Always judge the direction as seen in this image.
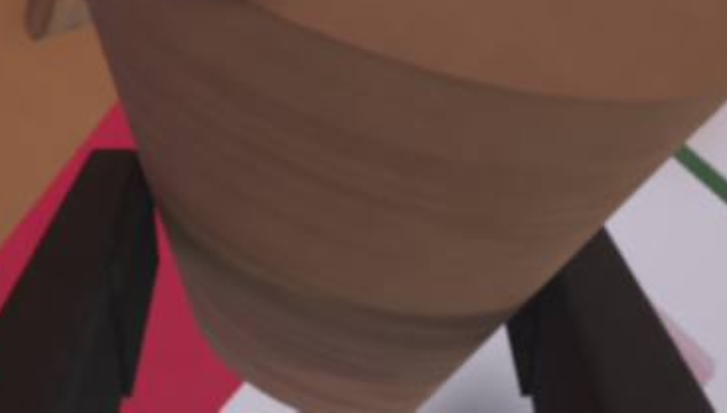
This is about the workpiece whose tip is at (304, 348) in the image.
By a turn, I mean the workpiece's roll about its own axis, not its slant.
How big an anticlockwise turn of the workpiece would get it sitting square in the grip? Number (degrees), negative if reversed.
25
